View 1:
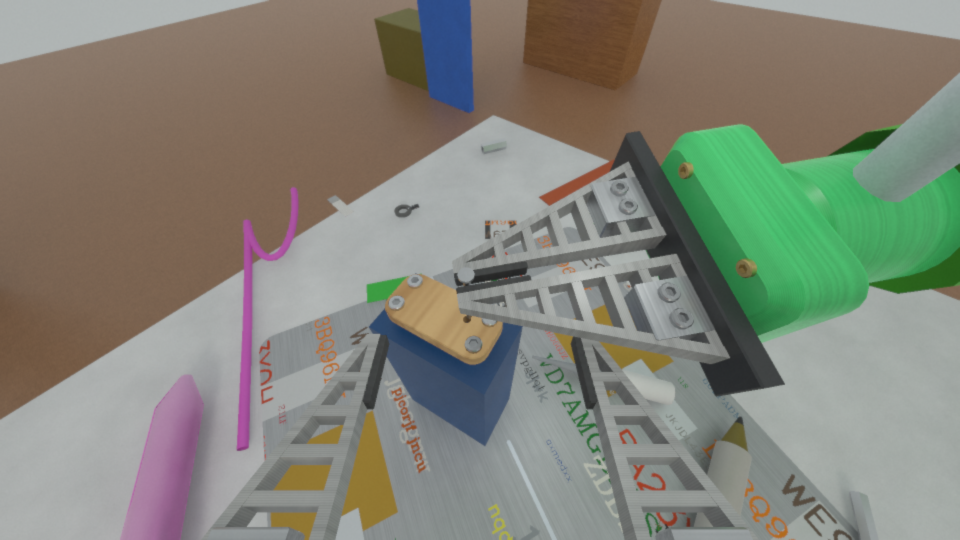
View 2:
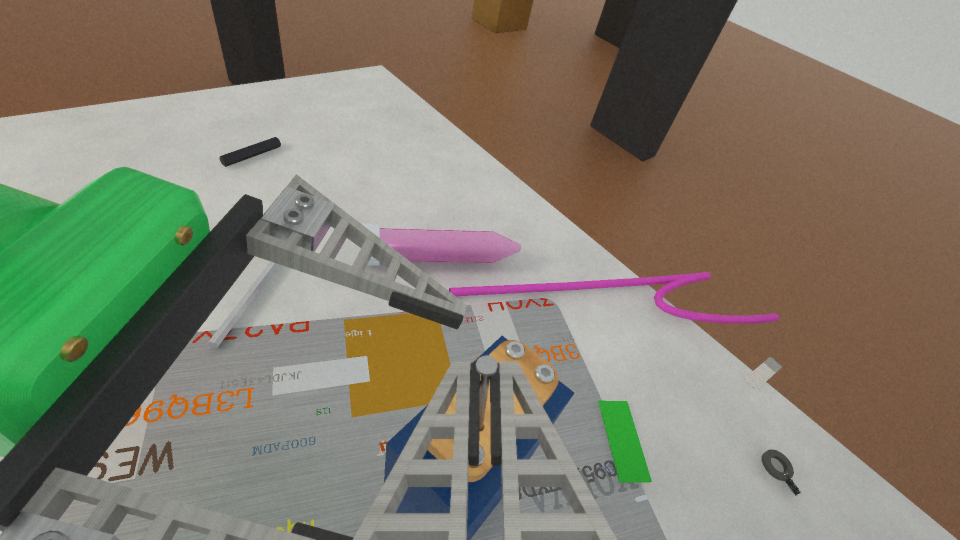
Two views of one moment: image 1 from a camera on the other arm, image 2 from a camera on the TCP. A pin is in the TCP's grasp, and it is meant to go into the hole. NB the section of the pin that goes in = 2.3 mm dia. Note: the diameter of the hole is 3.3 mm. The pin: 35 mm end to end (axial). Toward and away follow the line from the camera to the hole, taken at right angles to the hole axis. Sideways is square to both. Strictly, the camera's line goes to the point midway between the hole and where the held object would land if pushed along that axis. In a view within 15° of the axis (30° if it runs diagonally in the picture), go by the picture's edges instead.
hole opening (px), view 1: (466, 319)
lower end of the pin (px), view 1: (469, 318)
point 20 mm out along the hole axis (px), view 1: (464, 290)
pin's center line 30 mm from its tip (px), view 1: (466, 282)
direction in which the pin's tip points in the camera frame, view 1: [0.00, 0.51, 0.86]
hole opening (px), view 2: (479, 426)
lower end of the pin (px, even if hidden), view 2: (478, 429)
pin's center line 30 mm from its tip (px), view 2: (485, 375)
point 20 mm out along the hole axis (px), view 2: (492, 393)
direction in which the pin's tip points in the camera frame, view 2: [-0.06, 0.69, 0.72]
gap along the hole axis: 0.2 mm
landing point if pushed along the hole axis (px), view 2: (478, 429)
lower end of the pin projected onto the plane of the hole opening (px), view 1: (469, 319)
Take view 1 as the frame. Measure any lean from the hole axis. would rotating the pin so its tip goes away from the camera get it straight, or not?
no
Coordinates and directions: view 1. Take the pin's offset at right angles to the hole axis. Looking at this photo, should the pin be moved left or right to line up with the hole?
It should be moved left.
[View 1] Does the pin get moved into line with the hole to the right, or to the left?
left
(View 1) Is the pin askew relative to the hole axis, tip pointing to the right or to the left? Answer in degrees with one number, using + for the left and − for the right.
0
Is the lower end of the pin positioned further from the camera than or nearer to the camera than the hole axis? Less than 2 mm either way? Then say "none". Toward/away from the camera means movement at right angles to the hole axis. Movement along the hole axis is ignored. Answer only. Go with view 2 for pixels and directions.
none
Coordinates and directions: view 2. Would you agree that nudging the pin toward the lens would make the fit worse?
Yes
